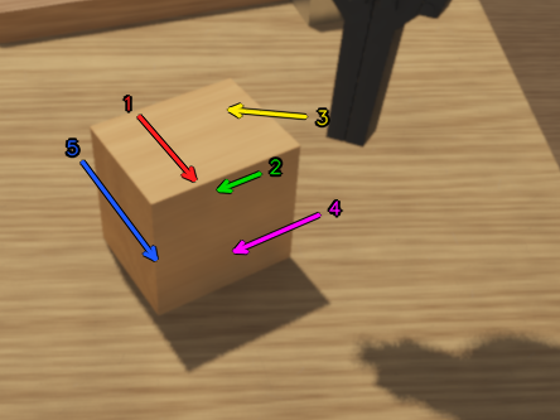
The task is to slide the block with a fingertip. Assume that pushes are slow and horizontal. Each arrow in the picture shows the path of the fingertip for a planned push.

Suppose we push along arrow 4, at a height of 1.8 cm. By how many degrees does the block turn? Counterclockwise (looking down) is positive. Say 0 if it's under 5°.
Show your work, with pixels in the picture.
The push goes from [318, 215] to [235, 251].
In the picture, it goes mostly left.
The center of mass is at [195, 194]. Projected to the push's height, it's at [195, 220].
The push's line passes below the center of mass.
Pushing left, below the center of mass, turns it clockwise.
Answer: -25
